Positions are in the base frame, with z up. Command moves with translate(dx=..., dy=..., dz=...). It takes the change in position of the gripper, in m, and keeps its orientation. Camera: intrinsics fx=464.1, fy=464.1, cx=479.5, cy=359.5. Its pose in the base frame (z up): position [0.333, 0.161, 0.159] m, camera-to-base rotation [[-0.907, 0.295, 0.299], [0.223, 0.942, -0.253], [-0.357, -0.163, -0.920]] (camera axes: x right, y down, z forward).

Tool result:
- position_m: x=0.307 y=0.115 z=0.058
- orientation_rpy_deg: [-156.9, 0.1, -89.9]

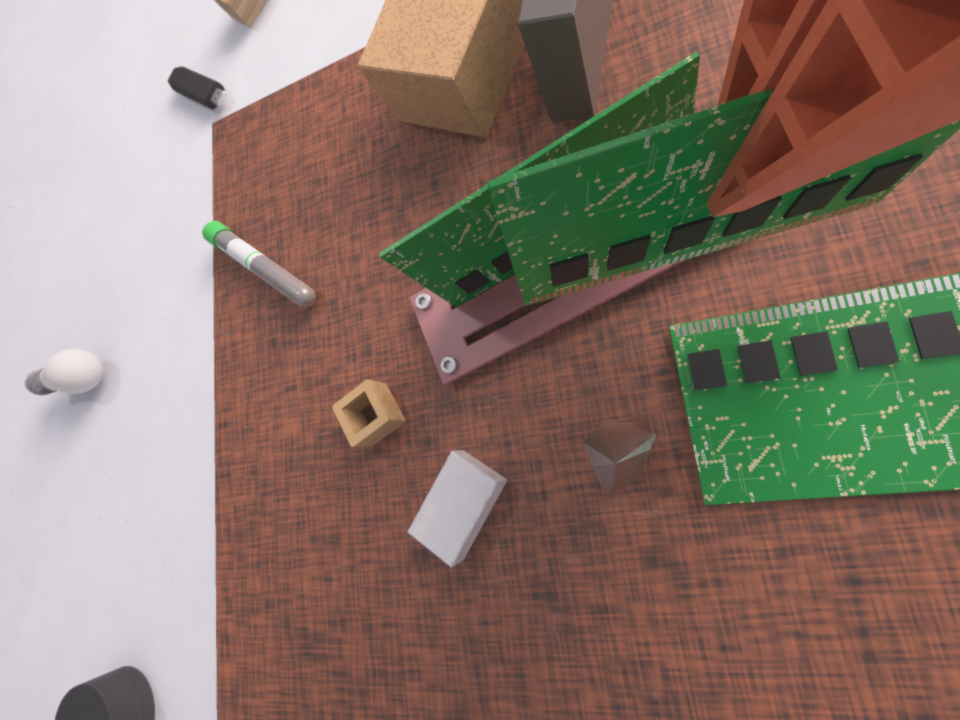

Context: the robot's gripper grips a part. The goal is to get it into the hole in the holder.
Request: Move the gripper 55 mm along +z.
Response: translate(dx=0.000, dy=0.000, dz=0.055)
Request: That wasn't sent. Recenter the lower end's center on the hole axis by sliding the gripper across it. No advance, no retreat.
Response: translate(dx=0.030, dy=-0.014, dz=0.000)
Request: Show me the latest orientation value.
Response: [-156.9, 0.1, -89.9]
